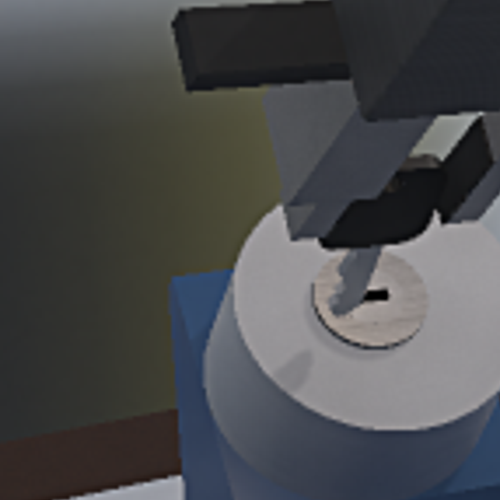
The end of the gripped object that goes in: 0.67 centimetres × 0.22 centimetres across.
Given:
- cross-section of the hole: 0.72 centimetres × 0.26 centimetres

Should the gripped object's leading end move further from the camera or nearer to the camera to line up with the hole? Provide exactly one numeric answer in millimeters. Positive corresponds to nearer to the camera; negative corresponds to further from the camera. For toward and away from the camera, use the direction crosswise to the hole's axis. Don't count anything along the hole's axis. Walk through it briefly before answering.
Tip at (338, 312), hole at (371, 296)
Gap along the axis ≈ 3.0 mm
Pushed straight in, it lands at (334, 320)
Its miss has a component of 36.0 px nearer to the camera
Scale that way ≈ 4.33 px/mm
Offset = 36.0 / 4.33 = 8.3 mm
Answer: -8.3
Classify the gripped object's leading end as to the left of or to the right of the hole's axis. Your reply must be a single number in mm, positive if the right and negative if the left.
-4.7
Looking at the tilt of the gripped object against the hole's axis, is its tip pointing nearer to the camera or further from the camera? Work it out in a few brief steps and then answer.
If it were straight, the gripped object would be seen about 35° from end-on
It's seen about 41° from end-on
Its tail end leans 41 - 35 = 6° further from the camera, so its tip points nearer to the camera
Answer: nearer
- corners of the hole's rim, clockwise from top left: (352, 293), (387, 288), (390, 299), (355, 304)
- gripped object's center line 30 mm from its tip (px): (377, 210)
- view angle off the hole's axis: 35 degrees
